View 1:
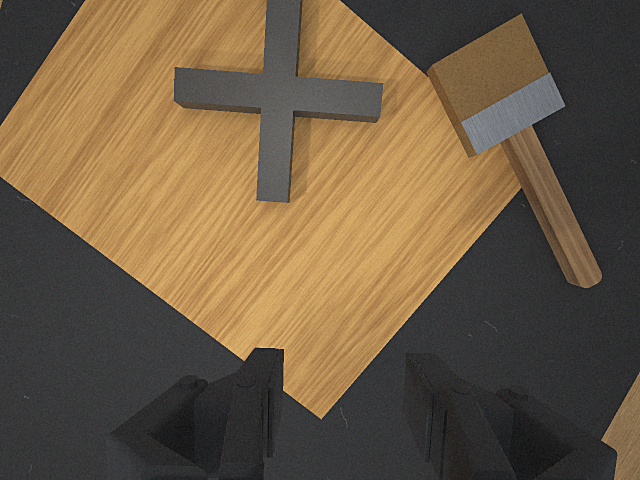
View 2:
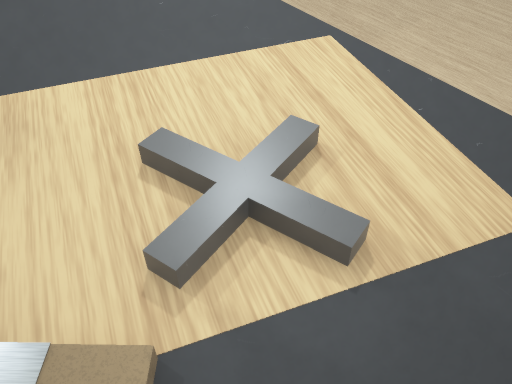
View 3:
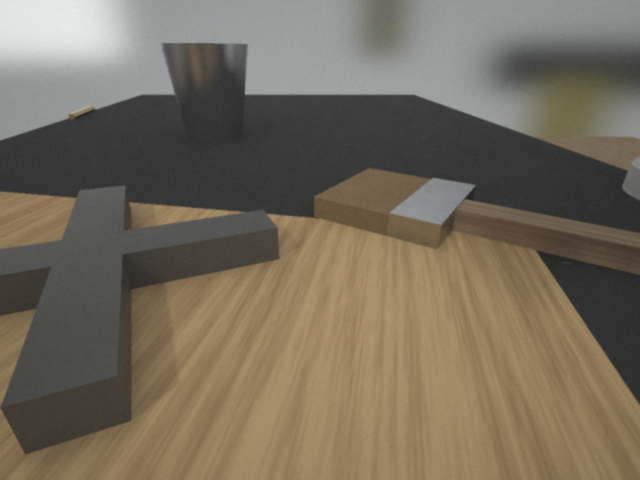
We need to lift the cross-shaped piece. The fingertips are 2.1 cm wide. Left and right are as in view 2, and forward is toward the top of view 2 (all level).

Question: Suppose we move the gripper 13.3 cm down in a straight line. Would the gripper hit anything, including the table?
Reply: No.
